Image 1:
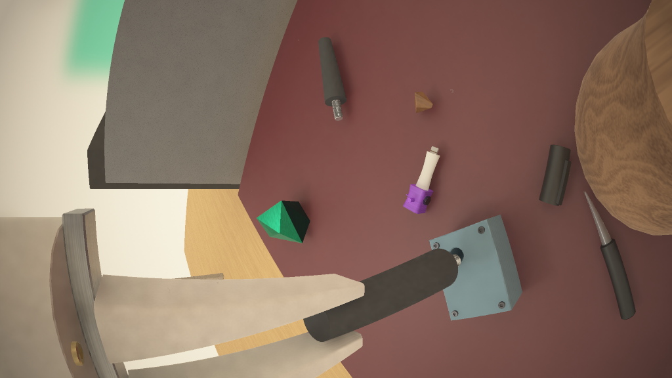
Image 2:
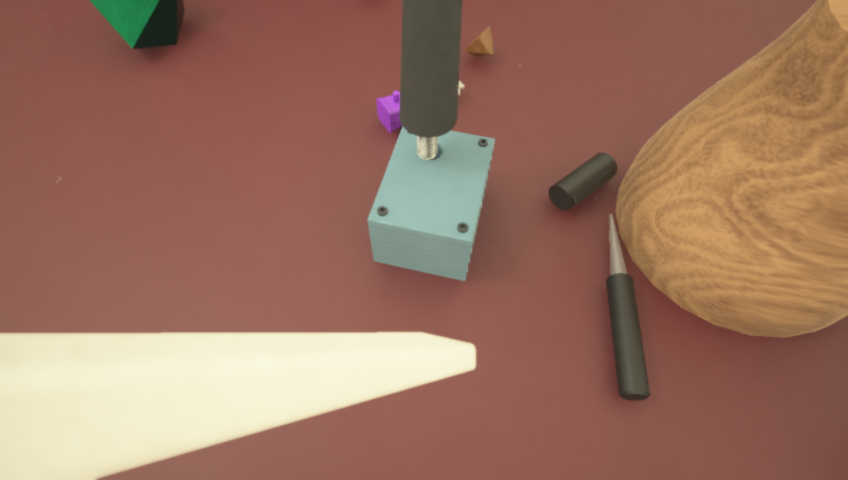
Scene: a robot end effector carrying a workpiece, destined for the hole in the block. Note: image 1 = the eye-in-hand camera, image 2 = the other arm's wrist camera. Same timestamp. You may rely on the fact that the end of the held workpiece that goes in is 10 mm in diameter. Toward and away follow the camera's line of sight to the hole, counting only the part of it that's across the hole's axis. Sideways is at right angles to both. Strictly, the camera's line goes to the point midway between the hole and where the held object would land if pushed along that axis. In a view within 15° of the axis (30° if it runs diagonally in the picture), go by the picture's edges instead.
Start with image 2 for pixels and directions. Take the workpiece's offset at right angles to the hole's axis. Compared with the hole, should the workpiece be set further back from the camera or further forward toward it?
Further back
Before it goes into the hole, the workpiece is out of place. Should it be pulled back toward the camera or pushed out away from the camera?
Pushed out
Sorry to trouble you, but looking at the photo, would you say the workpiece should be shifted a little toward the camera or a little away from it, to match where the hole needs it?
away
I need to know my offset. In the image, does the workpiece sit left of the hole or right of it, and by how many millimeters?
Left of it, 2 mm
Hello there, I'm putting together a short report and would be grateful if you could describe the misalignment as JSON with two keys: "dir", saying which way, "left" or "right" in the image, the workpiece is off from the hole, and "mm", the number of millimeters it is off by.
{"dir": "left", "mm": 2}
